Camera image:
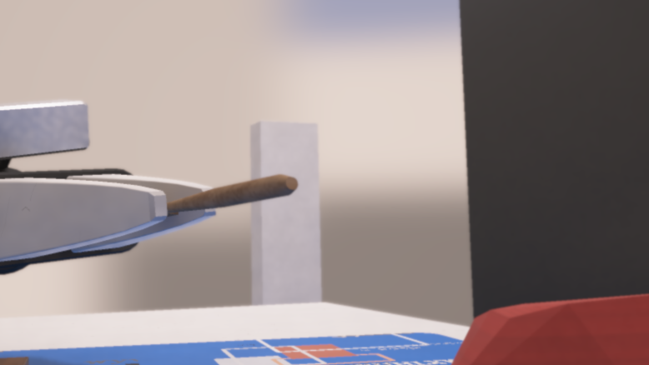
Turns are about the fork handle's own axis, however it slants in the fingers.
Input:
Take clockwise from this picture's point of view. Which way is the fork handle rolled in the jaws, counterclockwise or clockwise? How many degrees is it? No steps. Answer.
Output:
clockwise, 10.7°
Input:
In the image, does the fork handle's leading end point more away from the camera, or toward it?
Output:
toward
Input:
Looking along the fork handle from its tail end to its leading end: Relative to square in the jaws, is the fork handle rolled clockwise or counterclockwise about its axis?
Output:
counterclockwise
